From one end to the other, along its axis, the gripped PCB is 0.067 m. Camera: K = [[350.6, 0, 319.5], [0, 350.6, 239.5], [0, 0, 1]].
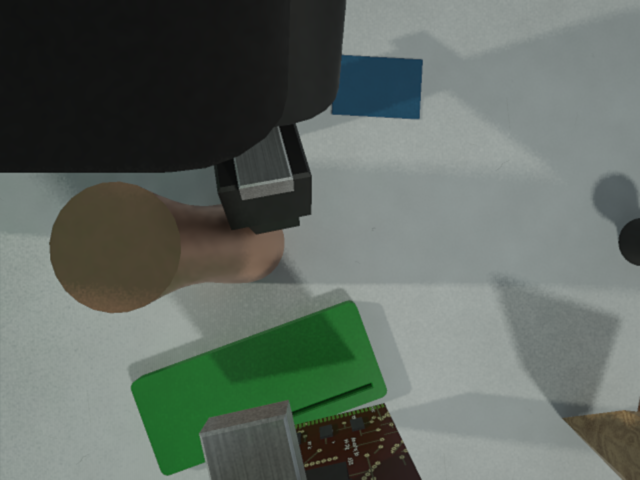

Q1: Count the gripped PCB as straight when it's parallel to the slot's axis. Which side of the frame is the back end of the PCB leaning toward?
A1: Right
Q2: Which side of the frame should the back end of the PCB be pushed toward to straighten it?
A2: Left
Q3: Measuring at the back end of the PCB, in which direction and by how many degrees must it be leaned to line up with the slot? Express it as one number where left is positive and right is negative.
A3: +2°
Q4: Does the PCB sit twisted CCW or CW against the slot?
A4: It sits twisted 7° CW.
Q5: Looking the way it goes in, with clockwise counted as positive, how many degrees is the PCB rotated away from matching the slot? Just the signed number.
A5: +7
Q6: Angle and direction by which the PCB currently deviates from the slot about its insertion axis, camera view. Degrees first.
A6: 7° clockwise
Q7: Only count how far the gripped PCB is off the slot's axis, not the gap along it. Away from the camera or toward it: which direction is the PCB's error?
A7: Toward the camera.
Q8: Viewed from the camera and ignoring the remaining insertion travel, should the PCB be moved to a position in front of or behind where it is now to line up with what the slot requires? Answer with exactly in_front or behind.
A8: behind
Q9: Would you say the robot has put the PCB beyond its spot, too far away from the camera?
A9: No
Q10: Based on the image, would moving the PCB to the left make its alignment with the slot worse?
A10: No
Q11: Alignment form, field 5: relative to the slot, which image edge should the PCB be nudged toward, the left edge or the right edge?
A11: Left edge
